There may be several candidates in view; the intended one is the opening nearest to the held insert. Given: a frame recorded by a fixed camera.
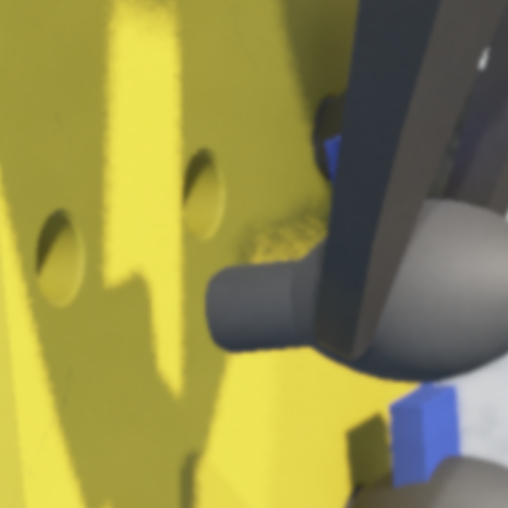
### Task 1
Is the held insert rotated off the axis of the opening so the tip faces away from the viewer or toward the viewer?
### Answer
toward

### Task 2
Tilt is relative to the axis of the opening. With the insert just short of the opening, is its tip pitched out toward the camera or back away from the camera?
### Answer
Out toward the camera

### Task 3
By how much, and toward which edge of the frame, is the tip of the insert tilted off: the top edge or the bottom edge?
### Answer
7° toward the bottom edge

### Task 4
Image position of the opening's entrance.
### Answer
(60, 258)

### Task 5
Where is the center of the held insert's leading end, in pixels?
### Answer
(220, 311)

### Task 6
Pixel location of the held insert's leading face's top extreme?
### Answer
(217, 273)

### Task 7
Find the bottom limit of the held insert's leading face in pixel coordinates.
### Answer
(222, 349)

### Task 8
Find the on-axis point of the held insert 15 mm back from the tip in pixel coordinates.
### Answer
(374, 296)

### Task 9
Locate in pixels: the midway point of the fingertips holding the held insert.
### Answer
(388, 325)

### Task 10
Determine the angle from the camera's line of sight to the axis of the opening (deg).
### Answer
60

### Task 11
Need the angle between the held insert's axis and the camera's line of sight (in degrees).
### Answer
67

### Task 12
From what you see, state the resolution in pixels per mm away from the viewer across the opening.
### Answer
5.4

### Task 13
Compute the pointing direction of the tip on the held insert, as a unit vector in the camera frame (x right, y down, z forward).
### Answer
[-0.88, 0.06, 0.47]

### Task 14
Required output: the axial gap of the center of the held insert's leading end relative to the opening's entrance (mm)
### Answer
17

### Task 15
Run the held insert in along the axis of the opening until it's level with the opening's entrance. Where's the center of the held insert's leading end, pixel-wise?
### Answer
(61, 307)

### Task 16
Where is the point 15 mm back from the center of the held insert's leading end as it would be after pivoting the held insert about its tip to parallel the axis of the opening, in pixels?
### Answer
(369, 315)

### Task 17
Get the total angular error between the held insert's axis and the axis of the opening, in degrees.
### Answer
8
